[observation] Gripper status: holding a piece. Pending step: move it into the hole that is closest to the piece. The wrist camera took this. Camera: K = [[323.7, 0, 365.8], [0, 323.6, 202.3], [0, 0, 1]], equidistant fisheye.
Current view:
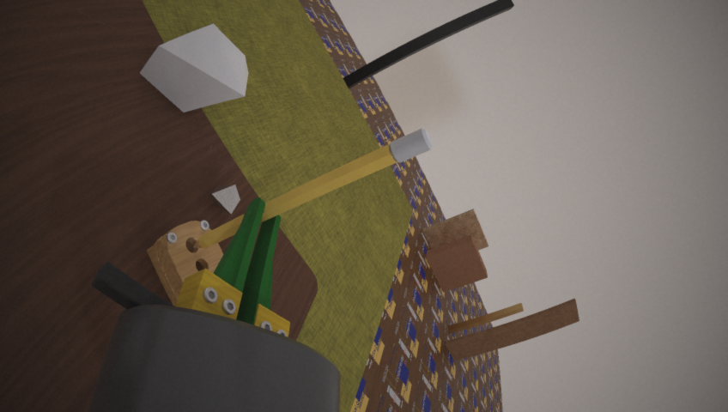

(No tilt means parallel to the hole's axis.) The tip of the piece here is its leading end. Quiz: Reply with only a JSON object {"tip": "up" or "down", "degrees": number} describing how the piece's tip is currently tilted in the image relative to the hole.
{"tip": "up", "degrees": 2}

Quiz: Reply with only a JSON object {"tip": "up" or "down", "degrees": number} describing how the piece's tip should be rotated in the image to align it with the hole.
{"tip": "down", "degrees": 2}

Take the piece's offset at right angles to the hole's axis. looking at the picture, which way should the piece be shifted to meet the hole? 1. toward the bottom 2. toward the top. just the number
2

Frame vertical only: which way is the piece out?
Toward the bottom

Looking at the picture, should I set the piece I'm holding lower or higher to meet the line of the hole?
higher

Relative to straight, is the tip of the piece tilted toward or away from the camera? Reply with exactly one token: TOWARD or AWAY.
AWAY

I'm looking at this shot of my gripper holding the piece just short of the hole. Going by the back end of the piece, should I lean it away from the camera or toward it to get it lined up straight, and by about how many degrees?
Away from the camera, 2°
